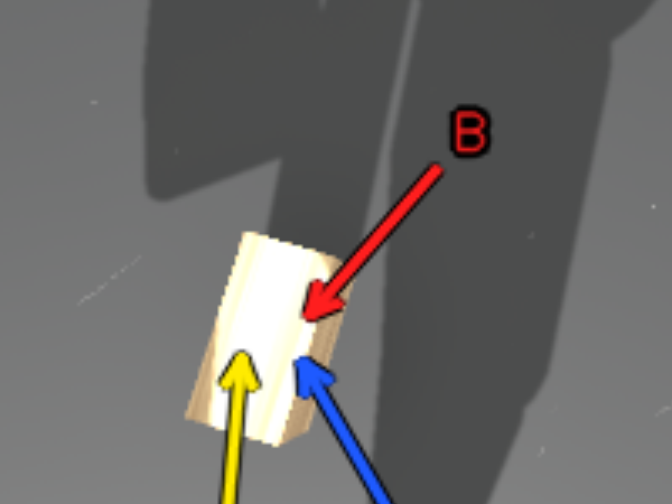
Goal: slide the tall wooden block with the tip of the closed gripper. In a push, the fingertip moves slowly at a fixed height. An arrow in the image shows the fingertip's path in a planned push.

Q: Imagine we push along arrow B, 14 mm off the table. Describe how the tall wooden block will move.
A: It slides along with almost no turn.
